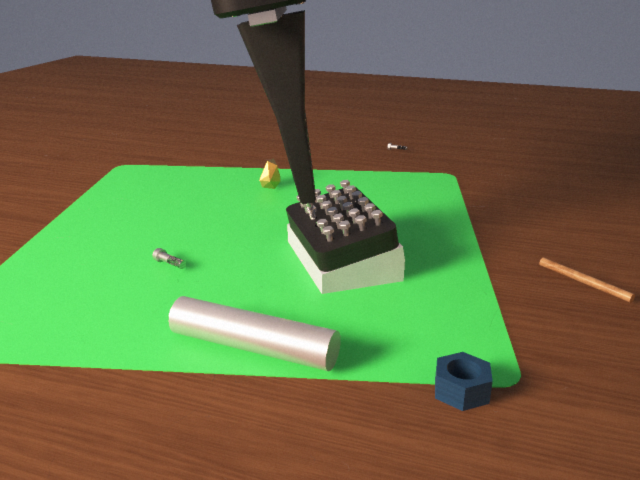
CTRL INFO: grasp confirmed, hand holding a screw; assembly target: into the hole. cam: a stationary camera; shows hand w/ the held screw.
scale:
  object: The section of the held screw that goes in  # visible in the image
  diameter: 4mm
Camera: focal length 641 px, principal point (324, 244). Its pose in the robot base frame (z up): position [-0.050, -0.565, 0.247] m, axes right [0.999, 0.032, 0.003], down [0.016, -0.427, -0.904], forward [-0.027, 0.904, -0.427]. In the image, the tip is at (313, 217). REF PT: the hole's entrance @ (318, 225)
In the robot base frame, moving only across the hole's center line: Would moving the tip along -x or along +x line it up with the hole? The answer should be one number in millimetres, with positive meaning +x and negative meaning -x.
2.2

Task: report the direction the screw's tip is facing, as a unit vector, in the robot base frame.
[0.21, 0.31, -0.93]

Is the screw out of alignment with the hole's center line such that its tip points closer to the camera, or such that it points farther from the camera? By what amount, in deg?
Hard to tell from this view: somewhere between 11° closer and 18° farther. I'd look again from closer, or from another side.

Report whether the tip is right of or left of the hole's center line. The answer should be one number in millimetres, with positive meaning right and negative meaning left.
-2.3

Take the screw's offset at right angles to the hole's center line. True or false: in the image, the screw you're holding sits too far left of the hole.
True

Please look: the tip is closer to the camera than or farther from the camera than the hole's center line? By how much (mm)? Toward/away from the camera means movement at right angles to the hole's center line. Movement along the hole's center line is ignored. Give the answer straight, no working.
0.6 mm closer

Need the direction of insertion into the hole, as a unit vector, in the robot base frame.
[0.19, 0.07, -0.98]

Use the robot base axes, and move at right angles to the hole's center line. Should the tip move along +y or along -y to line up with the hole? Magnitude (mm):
0.9 mm +y

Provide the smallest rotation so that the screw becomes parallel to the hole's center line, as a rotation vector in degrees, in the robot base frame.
[-14, 1, -3]

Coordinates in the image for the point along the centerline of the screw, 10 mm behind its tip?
(309, 205)

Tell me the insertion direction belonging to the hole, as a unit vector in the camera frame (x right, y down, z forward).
[0.19, 0.86, 0.48]

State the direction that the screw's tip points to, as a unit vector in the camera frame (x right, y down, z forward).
[0.21, 0.71, 0.67]

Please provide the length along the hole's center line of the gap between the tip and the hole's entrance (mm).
6.8

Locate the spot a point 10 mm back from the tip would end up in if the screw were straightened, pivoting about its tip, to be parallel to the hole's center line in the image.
(310, 203)

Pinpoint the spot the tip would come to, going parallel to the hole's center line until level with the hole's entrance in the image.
(315, 226)

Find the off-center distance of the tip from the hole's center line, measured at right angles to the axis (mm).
2.4
